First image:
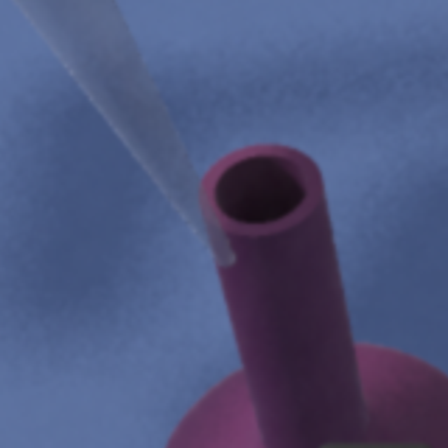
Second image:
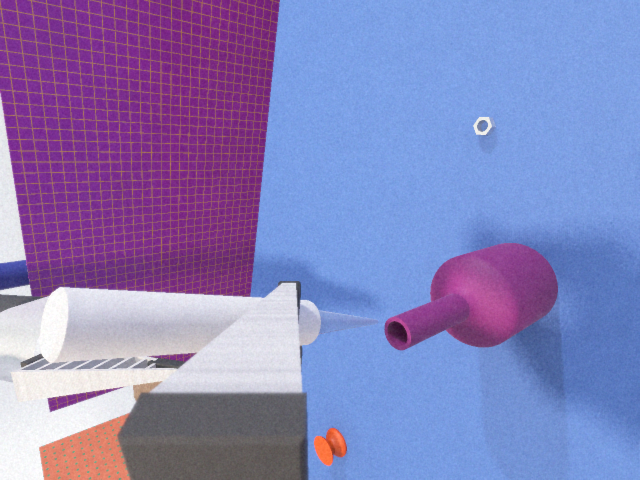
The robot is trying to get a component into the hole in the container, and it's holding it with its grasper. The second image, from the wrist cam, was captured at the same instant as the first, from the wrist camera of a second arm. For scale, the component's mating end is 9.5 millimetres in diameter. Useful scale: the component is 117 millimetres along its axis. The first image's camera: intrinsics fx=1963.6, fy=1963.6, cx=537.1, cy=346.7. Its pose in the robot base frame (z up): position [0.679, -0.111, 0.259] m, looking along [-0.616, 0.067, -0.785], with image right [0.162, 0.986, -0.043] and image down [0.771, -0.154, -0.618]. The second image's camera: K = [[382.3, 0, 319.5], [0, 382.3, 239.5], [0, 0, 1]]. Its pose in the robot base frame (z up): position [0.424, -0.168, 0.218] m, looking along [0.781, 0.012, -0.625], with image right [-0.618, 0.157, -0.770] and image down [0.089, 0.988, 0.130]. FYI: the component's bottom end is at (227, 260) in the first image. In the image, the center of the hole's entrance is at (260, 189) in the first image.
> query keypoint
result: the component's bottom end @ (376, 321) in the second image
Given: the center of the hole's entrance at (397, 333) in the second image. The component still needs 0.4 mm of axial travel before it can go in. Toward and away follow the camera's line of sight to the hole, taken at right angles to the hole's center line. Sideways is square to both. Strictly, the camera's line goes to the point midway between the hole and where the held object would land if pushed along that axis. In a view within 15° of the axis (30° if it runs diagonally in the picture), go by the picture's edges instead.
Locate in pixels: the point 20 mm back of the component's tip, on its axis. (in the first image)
(140, 118)
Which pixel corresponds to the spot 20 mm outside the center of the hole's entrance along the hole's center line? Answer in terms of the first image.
(230, 54)
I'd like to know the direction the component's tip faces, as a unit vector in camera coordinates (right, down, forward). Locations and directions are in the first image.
[0.33, 0.67, 0.66]
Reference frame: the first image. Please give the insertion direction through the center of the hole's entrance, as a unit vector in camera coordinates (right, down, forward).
[0.04, 0.62, 0.79]
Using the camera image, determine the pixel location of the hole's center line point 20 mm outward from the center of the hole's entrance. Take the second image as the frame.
(362, 348)
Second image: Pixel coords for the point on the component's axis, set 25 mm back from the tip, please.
(339, 321)
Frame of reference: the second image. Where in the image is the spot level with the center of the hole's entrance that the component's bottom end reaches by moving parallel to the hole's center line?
(377, 321)
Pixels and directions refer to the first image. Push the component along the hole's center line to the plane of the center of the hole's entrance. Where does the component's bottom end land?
(227, 263)
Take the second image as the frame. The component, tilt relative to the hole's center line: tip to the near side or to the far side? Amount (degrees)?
far side, 15 deg
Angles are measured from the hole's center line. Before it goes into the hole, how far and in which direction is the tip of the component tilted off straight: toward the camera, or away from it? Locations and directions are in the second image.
15° away from the camera
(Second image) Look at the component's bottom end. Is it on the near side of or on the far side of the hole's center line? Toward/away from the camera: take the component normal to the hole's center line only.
far side
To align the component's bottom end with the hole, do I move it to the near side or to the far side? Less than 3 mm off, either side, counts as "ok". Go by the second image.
near side
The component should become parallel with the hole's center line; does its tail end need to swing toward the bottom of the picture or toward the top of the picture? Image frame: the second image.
down
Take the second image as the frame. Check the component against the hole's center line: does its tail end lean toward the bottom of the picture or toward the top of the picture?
up
